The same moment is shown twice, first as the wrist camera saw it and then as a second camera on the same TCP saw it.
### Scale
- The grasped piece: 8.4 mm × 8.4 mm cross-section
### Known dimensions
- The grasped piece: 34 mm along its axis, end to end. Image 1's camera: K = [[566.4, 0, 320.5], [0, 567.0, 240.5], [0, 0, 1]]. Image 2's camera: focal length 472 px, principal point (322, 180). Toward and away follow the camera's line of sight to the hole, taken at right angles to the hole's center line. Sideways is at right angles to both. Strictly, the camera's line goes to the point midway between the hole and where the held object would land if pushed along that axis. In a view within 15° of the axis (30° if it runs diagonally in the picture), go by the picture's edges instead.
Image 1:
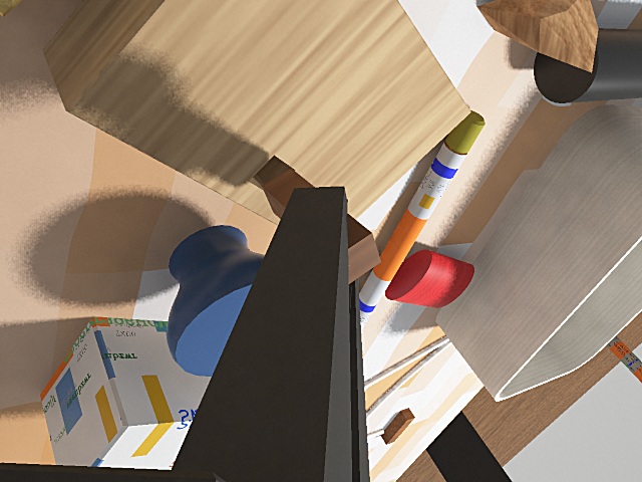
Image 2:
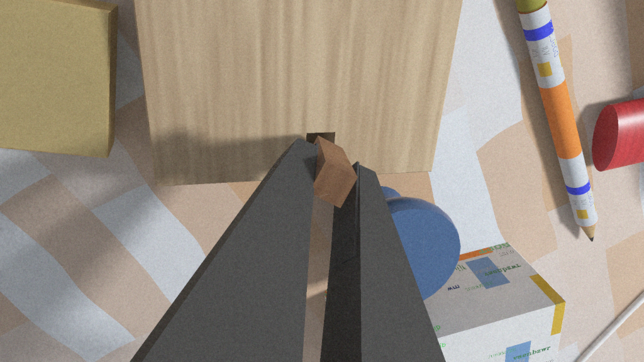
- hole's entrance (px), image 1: (272, 175)
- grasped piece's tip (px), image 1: (282, 190)
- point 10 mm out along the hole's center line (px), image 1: (290, 201)
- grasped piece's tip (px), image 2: (323, 154)
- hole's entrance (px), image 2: (320, 146)
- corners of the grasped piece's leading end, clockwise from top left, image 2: (317, 135), (342, 148), (329, 172), (304, 160)
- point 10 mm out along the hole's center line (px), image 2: (327, 159)
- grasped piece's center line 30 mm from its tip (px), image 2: (331, 180)
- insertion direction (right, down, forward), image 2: [-0.22, -0.46, 0.86]
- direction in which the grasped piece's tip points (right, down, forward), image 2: [-0.06, -0.27, 0.96]
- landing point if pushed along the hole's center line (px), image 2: (319, 146)
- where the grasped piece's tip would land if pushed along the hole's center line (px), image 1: (271, 175)
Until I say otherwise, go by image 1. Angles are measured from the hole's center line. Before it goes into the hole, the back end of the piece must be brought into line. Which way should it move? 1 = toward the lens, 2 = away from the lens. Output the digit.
2
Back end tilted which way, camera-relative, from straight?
Toward the camera.
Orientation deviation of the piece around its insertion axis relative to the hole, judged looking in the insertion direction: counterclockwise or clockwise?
clockwise
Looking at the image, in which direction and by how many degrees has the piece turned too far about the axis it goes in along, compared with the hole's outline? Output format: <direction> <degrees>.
clockwise 26
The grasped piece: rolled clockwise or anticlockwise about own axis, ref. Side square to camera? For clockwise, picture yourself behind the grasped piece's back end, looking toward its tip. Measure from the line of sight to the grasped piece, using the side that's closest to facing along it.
clockwise
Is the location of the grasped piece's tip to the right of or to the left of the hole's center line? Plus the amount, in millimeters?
left, 0.1 mm
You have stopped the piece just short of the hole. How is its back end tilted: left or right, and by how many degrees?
Right, 9°
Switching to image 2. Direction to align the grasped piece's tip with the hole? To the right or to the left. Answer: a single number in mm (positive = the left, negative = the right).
-0.2
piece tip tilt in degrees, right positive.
3
